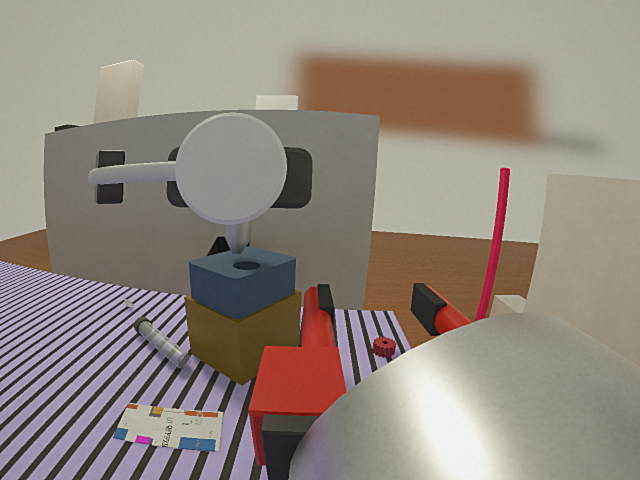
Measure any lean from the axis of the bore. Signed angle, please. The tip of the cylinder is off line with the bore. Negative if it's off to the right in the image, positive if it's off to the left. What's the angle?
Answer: 5°
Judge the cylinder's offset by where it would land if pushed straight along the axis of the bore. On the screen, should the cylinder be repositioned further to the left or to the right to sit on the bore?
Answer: It should be repositioned further to the right.
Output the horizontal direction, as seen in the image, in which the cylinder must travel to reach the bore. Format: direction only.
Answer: right
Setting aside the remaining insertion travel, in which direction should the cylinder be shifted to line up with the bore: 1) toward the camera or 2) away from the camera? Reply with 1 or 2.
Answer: 1
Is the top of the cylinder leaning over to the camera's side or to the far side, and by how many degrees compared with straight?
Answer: To the far side, 11 degrees.
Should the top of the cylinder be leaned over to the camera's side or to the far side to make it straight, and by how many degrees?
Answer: To the camera's side, 11 degrees.
